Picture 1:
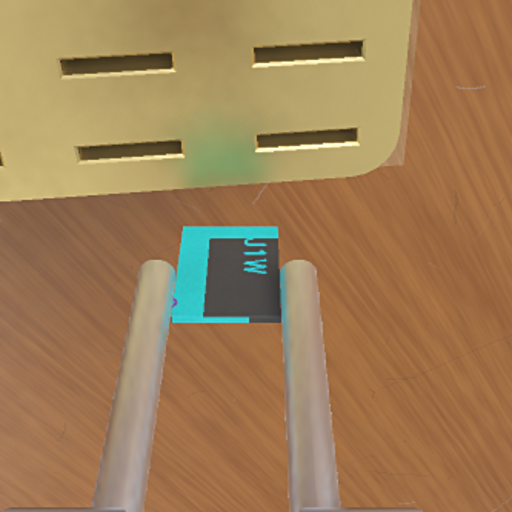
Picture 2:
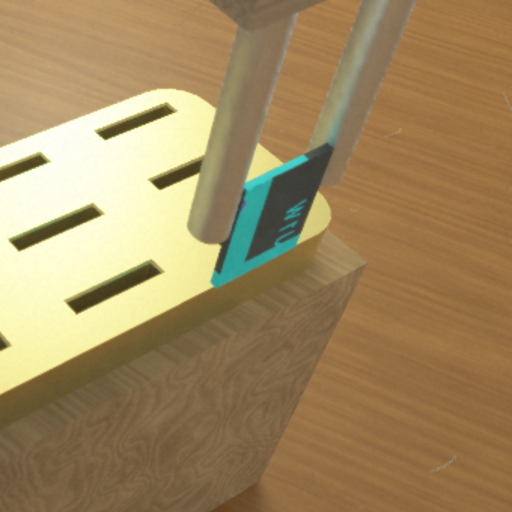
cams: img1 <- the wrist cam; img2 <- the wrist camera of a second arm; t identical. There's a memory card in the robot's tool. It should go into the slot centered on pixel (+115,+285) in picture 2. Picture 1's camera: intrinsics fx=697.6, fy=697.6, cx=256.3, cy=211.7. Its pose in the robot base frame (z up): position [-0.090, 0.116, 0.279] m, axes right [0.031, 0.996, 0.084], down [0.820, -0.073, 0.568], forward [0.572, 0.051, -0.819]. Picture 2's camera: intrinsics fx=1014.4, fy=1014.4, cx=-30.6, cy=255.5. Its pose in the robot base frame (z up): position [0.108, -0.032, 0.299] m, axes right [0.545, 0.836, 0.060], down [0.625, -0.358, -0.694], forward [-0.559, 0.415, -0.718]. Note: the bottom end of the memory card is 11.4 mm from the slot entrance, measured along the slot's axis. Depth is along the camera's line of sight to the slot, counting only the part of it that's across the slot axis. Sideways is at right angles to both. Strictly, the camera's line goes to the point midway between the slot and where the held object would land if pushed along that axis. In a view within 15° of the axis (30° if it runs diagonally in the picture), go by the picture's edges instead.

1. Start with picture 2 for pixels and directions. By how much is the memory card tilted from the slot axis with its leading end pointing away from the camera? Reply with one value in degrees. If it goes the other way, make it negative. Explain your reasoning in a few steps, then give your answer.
Leading end at (253, 264)
30 mm back along its center line: (285, 172)
If it were straight, that would be at (290, 165)
The difference has a component of 7.9 px nearer to the camera
At about 2.99 px/mm, that's 7.9 / 2.99 = 2.6 mm
Its back end leans asin(2.6 / 30) = 5° that way, so its leading end points further from the camera
Answer: 5

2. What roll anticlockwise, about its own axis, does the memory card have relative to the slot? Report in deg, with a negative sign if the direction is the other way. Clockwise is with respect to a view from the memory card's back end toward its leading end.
-2

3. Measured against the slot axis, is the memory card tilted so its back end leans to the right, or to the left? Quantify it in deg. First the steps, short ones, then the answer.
Leading end at (253, 264)
30 mm back along its center line: (285, 172)
If it were straight, that would be at (290, 165)
The difference has a component of 3.5 px to the left
At about 5.0 px/mm, that's 3.5 / 5.0 = 0.7 mm
Its back end leans asin(0.7 / 30) = 1° that way, so its leading end points to the right
Answer: Left, 1 deg
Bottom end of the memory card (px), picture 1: (230, 229)
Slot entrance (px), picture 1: (130, 151)
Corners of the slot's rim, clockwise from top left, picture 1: (77, 148), (180, 141), (182, 155), (79, 162)
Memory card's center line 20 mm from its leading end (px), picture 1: (228, 282)
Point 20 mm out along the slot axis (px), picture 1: (124, 195)
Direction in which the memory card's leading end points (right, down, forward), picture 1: [0.00, -0.60, 0.80]
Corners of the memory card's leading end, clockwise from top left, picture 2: (209, 282), (289, 241), (295, 247), (215, 289)
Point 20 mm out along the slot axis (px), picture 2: (129, 225)
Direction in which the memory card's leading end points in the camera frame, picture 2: [-0.01, 0.64, 0.77]
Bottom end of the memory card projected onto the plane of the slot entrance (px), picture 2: (240, 297)
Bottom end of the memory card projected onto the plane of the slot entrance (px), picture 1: (228, 204)
